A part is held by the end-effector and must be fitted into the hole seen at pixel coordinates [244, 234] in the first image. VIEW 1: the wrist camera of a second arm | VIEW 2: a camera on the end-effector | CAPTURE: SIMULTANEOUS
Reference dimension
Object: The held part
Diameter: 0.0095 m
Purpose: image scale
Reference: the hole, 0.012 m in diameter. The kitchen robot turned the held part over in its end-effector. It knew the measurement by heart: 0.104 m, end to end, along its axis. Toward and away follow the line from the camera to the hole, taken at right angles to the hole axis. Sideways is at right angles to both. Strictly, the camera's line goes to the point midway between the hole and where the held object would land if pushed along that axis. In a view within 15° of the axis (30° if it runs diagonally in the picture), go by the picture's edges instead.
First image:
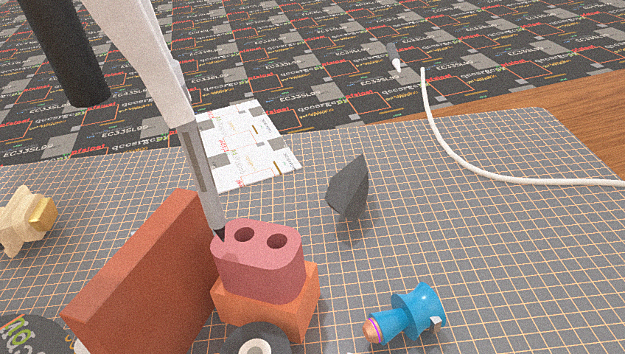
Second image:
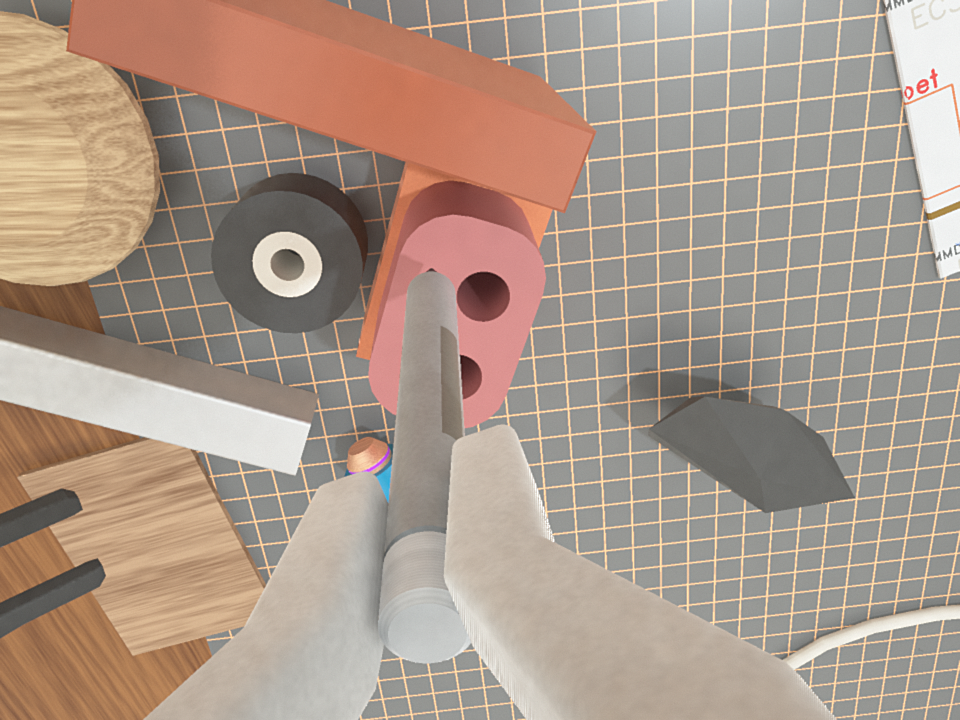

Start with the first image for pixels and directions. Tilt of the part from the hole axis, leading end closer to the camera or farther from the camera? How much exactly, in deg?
0°

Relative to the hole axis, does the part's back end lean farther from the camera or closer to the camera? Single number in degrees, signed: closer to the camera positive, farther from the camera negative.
0

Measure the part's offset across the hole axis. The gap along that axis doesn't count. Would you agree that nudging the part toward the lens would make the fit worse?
Yes

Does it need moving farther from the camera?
Yes.

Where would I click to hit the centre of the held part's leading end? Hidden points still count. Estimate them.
(223, 241)

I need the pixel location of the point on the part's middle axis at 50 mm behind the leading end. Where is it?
(200, 170)

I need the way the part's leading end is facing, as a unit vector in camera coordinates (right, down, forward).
[0.08, 0.78, 0.62]

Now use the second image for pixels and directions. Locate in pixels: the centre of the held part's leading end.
(431, 270)

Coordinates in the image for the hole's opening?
(483, 296)

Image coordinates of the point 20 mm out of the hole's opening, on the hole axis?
(488, 332)

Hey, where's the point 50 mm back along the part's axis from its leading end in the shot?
(430, 376)

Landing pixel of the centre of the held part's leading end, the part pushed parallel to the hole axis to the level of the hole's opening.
(431, 260)

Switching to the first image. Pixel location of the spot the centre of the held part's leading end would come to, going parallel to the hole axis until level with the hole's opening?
(226, 249)

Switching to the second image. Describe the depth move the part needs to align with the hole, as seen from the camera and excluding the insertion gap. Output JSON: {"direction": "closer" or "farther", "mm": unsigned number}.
{"direction": "farther", "mm": 9}

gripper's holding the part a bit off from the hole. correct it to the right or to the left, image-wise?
to the right

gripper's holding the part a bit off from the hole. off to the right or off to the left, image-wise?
to the left
